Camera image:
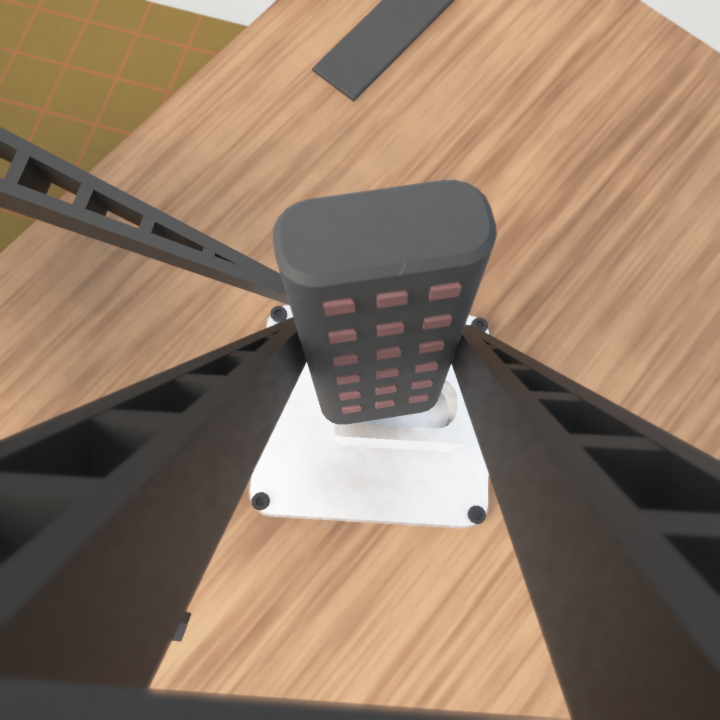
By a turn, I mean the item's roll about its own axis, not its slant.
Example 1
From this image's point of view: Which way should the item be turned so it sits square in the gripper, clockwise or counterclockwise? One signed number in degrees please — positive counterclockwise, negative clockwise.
-12
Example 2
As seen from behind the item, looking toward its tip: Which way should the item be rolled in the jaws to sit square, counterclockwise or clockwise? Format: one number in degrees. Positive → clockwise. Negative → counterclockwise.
12
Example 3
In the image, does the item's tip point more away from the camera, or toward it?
away
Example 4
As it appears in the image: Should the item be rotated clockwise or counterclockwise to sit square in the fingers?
clockwise
